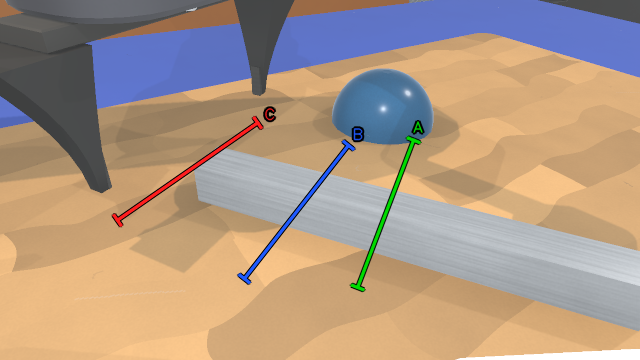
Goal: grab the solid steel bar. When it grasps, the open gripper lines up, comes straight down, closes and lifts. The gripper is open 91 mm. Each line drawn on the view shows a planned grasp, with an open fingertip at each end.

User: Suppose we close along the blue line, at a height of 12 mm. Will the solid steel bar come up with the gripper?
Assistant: Yes
